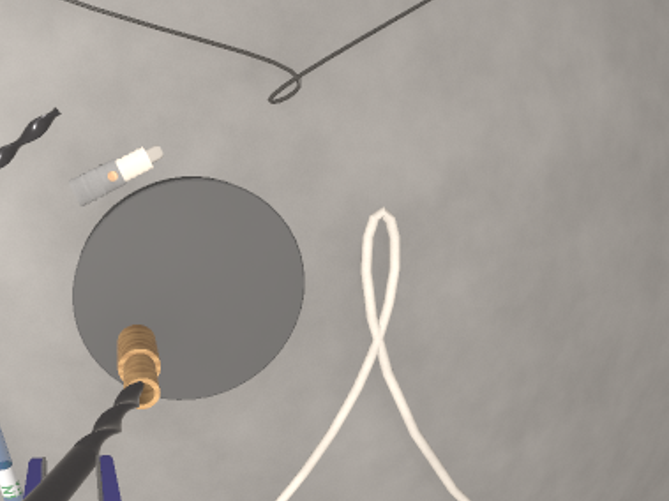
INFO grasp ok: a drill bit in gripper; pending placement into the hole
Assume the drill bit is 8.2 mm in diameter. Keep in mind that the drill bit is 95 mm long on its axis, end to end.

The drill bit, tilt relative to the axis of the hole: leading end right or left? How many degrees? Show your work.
Leading end at (136, 390)
50 mm back along its center line: (86, 453)
If it were straight, that would be at (142, 462)
The difference has a component of 54.9 px left
At about 3.81 px/mm, that's 54.9 / 3.81 = 14.4 mm
Its back end leans asin(14.4 / 50) = 17° that way, so its leading end points right
So: right, 17°
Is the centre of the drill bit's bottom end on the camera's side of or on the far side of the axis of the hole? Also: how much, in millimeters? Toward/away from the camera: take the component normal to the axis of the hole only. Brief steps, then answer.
Leading end at (136, 390), hole at (142, 393)
Gap along the axis ≈ 0.8 mm
Pushed straight in, it lands at (136, 389)
Its miss has a component of 5.1 px towards the camera
Scale that way ≈ 2.51 px/mm
Offset = 5.1 / 2.51 = 2.0 mm
So: camera's side, 2.0 mm
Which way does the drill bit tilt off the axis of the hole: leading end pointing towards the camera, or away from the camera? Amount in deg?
away, 4°
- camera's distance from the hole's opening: 21.5 cm
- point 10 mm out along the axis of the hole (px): (143, 406)
